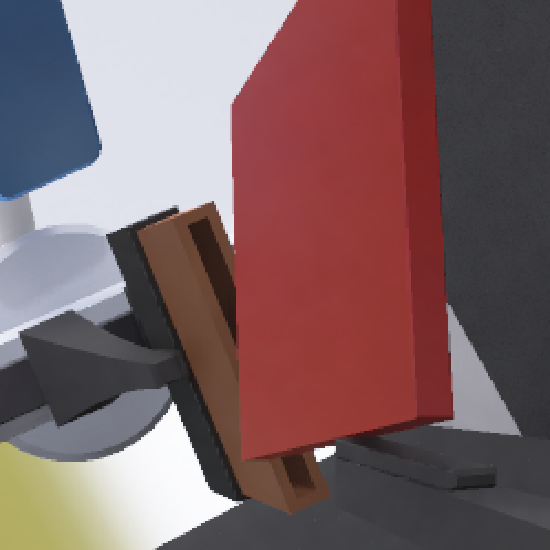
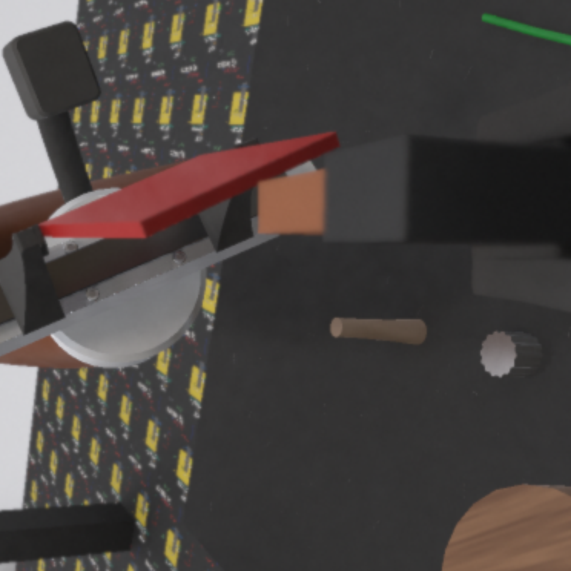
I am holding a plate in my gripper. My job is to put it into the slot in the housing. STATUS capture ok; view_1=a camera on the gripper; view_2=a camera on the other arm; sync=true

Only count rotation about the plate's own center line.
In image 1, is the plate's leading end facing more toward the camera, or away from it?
away

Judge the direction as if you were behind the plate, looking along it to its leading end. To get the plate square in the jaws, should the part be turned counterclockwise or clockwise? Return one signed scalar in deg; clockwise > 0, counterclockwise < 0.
0

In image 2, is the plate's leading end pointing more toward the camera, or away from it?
toward

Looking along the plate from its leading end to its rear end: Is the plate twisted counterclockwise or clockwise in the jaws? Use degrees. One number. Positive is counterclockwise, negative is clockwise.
0
